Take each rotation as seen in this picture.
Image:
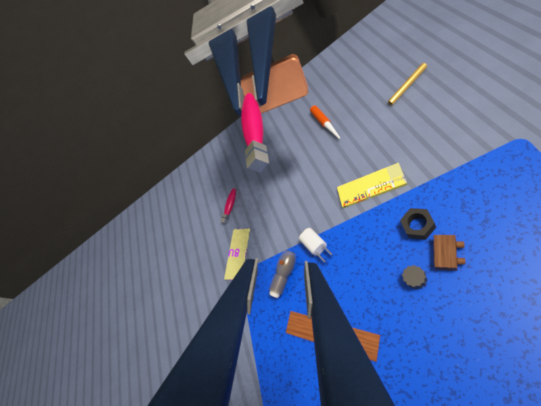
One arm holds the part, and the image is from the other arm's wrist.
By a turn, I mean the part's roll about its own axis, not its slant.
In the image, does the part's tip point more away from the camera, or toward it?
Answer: toward
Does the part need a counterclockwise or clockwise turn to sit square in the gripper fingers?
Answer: clockwise
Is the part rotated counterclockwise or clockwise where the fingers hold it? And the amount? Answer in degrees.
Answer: counterclockwise, 31°
